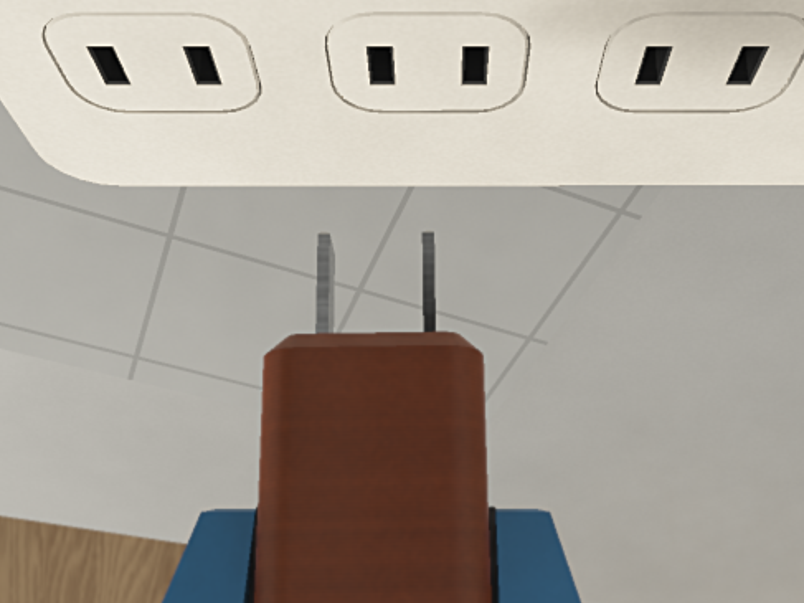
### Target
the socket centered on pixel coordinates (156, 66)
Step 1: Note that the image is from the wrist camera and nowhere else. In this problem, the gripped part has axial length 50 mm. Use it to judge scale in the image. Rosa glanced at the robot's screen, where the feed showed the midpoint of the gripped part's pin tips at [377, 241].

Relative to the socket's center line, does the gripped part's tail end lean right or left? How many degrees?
right, 1°

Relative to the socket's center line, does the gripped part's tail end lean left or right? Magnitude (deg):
right, 1°

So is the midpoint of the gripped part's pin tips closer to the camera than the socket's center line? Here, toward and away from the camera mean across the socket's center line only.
yes

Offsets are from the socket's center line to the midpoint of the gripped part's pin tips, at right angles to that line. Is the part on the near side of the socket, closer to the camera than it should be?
Yes

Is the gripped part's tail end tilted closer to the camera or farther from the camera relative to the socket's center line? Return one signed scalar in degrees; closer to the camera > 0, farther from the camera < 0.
-2

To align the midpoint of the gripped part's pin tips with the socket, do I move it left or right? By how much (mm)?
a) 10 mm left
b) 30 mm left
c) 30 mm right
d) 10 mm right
b

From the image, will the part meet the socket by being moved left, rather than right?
Yes

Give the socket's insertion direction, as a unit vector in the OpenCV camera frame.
[0.00, -0.94, 0.33]

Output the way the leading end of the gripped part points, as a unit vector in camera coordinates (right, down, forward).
[-0.01, -0.96, 0.29]

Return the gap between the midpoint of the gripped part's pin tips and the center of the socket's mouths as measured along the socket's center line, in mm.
28 mm

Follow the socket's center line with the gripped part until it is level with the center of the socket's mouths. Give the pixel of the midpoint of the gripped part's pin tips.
[381, 55]
